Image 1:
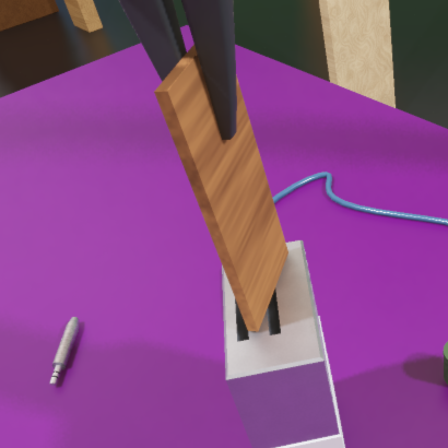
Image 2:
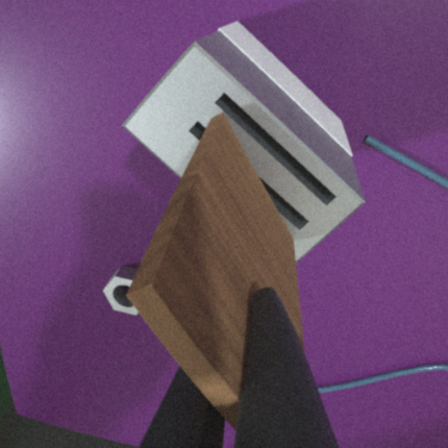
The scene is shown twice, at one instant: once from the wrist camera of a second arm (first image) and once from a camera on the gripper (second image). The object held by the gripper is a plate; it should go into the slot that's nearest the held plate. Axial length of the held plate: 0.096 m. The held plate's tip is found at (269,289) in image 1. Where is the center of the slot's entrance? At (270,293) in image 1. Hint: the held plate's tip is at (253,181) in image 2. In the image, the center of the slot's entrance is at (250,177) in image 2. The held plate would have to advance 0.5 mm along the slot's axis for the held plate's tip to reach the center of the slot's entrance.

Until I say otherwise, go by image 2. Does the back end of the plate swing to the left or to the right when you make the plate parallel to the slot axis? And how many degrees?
left, 2.8 degrees

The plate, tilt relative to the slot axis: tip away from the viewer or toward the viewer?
away

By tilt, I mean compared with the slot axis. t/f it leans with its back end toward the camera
true

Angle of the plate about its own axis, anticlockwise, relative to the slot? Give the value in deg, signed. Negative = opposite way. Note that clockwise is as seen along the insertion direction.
-19.3

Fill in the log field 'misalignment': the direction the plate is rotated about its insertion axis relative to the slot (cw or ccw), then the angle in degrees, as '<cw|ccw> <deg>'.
cw 19.3

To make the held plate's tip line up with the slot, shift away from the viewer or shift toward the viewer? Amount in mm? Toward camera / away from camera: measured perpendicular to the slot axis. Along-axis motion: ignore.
toward, 0.7 mm
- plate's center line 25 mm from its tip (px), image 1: (253,241)
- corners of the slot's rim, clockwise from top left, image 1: (261,257), (271,255), (281,333), (269,335)
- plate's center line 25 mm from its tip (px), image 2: (251,213)
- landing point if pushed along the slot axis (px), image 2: (254,180)
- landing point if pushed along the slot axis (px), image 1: (270,290)

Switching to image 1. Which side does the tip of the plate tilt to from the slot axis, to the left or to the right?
right

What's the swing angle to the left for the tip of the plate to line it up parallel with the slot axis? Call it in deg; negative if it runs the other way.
+2.7

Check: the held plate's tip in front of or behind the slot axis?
behind

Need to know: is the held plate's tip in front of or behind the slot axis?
behind

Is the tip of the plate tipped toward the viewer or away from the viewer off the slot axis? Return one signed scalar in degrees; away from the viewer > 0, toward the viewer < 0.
-1.8
